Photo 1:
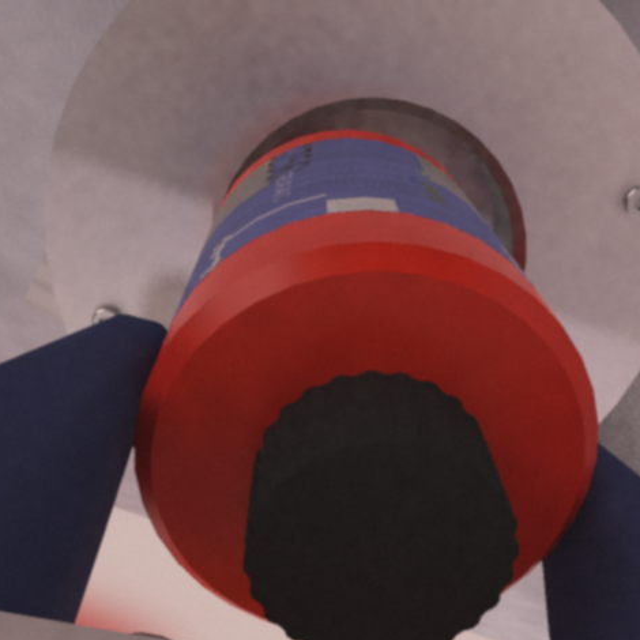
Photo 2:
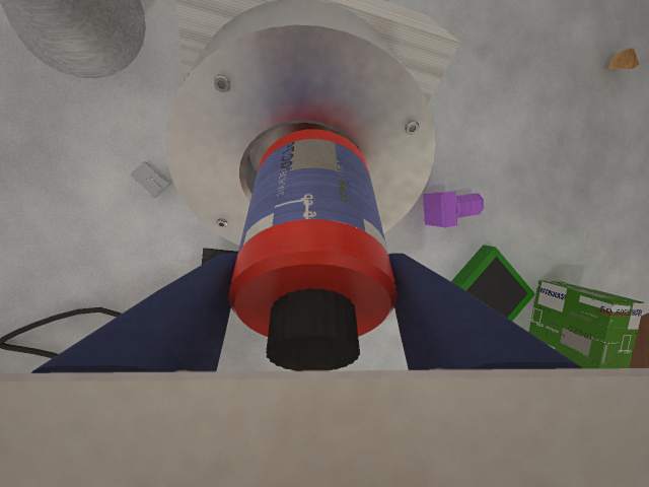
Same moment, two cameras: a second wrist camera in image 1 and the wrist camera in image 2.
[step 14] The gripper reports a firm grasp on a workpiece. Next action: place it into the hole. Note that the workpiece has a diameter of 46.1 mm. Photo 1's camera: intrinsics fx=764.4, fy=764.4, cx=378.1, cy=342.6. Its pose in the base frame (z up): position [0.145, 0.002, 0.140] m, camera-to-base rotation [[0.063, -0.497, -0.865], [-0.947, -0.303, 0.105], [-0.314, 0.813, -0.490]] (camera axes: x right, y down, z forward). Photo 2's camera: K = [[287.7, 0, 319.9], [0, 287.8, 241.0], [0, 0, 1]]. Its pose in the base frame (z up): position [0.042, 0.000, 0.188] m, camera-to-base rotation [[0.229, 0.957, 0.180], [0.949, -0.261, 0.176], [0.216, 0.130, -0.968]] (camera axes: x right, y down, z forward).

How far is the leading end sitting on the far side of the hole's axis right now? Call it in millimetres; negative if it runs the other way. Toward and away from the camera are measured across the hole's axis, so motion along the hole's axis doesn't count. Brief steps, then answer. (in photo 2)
Photo 2: leading end at [313, 179], hole at [303, 181]
Photo 1: leading end at [346, 266], hole at [371, 260]
Let g be the gap along the axis, d the offset away from photo 2's camera, and s the offset to the right in photo 2
s ≈ 4.2 mm
In photo 2 it looks -0.3 mm out along the axis: 0.61 g + 0.79 d - 0.02 s = -0.3
In photo 1 it looks 0.4 mm out along the axis: 0.27 g - 0.89 d - 0.37 s = 0.4
Solving: g = 1.8 mm, d = -1.7 mm
=> -1.7

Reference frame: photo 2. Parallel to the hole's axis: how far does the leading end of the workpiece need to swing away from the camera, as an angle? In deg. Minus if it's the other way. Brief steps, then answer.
If it were straight, the workpiece would be seen about 37° from end-on
It's seen about 35° from end-on
Its tail end leans 37 - 35 = 2° toward the camera, so its leading end points away from the camera
=> -2

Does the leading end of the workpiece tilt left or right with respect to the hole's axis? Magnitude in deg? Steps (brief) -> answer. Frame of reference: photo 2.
Leading end at [313, 179]
50 mm back along its center line: [313, 276]
If it were straight, that would be at [321, 280]
The difference has a component of 8.2 px left
At about 3.27 px/mm, that's 8.2 / 3.27 = 2.5 mm
Its tail end leans asin(2.5 / 50) = 3° that way, so its leading end points right
=> right, 3°

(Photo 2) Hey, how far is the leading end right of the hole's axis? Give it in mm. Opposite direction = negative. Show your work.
Leading end at [313, 179], hole at [303, 181]
Gap along the axis ≈ 1.7 mm
Pushed straight in, it lands at [313, 177]
Its miss has a component of 9.8 px right
Scale that way ≈ 2.34 px/mm
Offset = 9.8 / 2.34 = 4.2 mm
=> 4.2
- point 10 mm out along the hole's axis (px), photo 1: [374, 277]
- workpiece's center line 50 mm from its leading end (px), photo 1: [364, 413]
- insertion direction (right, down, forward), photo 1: [-0.04, -0.37, 0.93]
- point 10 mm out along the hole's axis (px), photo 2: [304, 196]
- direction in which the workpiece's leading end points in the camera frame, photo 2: [-0.01, -0.73, 0.68]
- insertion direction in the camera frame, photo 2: [-0.07, -0.76, 0.65]
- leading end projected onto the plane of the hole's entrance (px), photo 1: [346, 263]

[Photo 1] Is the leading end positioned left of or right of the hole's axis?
left

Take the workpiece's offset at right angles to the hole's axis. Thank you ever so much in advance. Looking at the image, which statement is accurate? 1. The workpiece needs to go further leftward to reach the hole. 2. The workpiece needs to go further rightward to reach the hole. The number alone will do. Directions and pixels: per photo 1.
2

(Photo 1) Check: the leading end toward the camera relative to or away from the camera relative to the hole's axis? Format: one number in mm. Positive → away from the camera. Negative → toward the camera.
0.2
